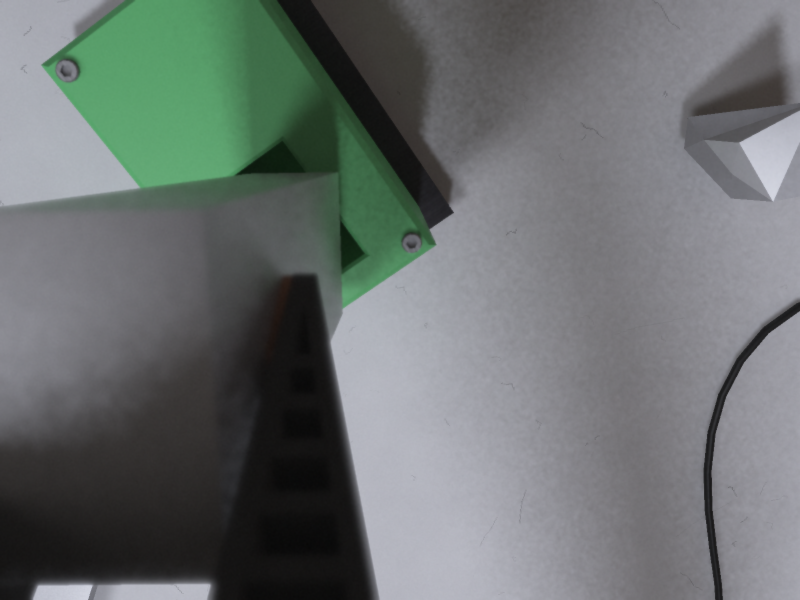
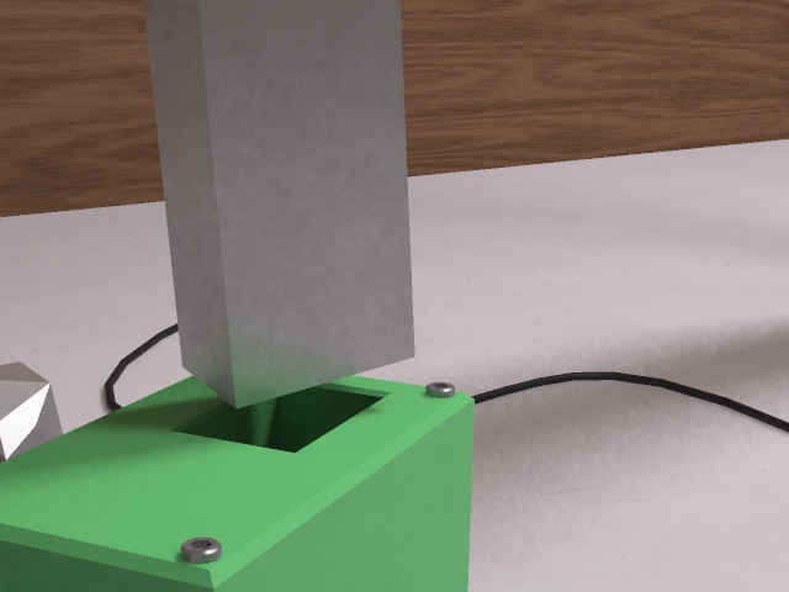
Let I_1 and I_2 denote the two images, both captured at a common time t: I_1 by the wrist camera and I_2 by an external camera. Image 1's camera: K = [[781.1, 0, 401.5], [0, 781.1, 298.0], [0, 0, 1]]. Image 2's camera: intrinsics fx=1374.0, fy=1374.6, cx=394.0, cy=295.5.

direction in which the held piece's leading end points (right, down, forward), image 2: [0.04, 0.93, 0.35]
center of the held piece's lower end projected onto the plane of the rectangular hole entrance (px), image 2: (298, 404)
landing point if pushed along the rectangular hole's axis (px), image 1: (298, 237)
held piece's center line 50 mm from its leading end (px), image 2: (280, 114)
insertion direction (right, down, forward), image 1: [-0.07, -0.30, 0.95]
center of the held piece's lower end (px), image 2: (298, 361)
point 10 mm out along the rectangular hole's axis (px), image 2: (286, 361)
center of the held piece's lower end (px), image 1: (296, 244)
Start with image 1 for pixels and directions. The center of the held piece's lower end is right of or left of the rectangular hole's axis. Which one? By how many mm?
right, 2.4 mm
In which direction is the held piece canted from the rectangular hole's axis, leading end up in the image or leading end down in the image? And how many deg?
down, 7 degrees
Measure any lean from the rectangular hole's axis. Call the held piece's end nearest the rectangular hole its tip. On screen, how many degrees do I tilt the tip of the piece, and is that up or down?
7°, up
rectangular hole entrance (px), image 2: (285, 410)
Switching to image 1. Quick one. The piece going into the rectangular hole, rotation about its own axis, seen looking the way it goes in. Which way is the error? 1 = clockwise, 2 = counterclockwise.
1
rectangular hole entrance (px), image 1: (289, 223)
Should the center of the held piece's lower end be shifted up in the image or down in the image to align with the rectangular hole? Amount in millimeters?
up, 4.0 mm
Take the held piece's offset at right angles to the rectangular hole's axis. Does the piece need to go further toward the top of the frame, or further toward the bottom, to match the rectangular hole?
Further toward the top
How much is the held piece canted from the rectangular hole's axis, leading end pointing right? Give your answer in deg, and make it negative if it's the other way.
5
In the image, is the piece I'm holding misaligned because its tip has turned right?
Yes
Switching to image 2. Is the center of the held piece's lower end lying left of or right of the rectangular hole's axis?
right
